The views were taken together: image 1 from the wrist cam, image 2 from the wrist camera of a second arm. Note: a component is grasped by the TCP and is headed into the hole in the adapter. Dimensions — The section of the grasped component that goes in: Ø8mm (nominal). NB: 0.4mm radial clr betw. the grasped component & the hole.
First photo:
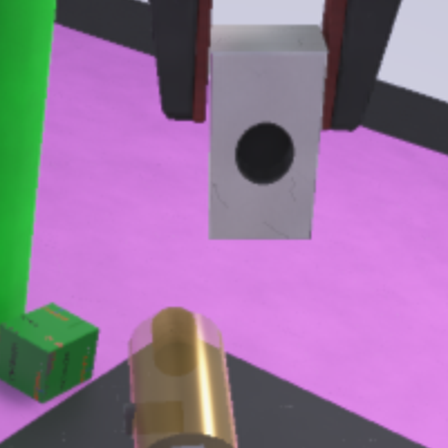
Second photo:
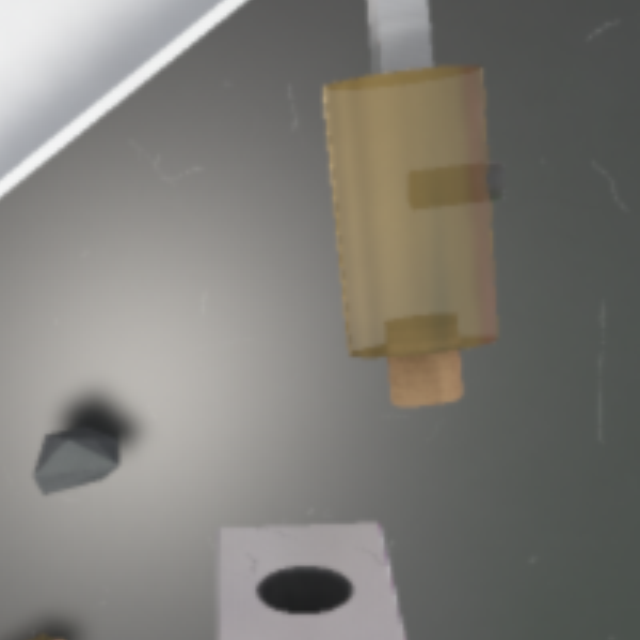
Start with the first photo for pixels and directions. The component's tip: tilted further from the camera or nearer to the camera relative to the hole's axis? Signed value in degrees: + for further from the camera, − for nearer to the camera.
-15
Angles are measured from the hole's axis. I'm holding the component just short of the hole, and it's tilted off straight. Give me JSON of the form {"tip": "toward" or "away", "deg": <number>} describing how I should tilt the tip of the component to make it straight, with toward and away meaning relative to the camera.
{"tip": "away", "deg": 15}
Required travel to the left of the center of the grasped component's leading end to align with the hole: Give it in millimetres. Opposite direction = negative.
-16.0
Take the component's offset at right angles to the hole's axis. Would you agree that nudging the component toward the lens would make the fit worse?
No
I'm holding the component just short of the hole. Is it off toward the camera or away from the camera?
It's off away from the camera.
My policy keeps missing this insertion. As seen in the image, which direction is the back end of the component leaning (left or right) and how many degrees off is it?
Right, 5 degrees
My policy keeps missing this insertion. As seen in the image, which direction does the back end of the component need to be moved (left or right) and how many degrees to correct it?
Left, 5 degrees
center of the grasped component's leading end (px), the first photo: (173, 323)
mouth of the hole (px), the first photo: (264, 154)
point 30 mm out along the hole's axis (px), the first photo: (274, 230)
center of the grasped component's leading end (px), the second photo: (426, 400)
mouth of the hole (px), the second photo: (304, 589)
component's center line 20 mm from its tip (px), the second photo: (412, 207)
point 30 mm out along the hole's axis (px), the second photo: (301, 284)
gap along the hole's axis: 9.1 mm
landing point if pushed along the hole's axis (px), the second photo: (423, 476)
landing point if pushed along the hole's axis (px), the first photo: (174, 298)
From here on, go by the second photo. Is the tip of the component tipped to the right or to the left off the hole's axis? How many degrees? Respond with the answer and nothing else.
7 degrees right
